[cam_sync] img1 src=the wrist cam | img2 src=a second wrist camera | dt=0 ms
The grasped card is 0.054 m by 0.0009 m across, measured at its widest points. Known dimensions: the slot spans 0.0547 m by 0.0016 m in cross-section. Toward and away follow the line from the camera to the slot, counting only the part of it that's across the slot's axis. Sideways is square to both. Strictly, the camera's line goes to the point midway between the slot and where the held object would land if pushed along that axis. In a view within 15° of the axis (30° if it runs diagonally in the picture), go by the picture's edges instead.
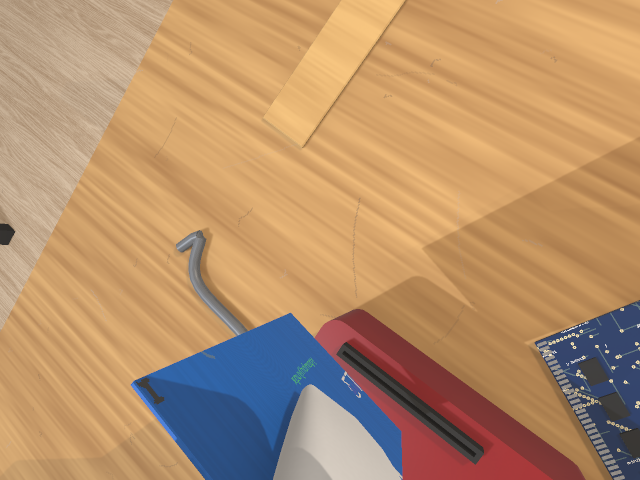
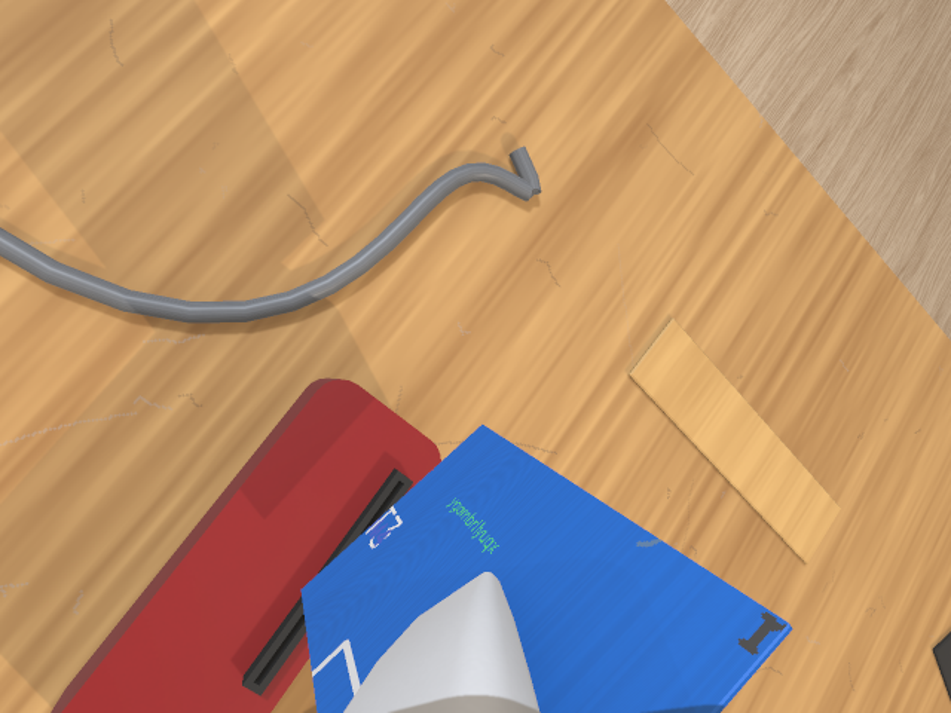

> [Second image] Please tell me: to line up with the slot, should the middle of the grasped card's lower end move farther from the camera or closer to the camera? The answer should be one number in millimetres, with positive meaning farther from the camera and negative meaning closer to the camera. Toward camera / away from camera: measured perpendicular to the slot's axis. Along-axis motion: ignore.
10
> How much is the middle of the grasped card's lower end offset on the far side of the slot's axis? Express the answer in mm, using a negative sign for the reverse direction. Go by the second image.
-10
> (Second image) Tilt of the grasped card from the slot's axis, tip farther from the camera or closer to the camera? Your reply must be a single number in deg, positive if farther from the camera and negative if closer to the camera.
-8
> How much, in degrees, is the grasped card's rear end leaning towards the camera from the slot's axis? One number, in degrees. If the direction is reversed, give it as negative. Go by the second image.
-8
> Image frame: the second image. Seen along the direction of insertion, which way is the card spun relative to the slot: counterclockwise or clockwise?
It's spun clockwise.
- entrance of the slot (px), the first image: (405, 400)
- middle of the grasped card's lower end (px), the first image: (343, 370)
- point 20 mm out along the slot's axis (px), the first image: (396, 422)
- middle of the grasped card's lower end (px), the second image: (396, 504)
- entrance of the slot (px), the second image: (332, 578)
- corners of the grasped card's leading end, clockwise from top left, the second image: (305, 584), (477, 427), (480, 430), (308, 587)
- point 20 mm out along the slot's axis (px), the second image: (343, 610)
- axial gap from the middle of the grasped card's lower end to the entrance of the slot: 11 mm
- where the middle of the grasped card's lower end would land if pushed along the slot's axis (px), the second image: (386, 495)
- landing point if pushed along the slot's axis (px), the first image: (351, 362)
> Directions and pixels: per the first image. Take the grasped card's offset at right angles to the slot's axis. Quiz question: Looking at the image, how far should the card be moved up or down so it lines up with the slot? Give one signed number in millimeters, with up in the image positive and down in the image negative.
-12 mm
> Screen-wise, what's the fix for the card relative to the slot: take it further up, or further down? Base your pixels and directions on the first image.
Take it further down on the screen.
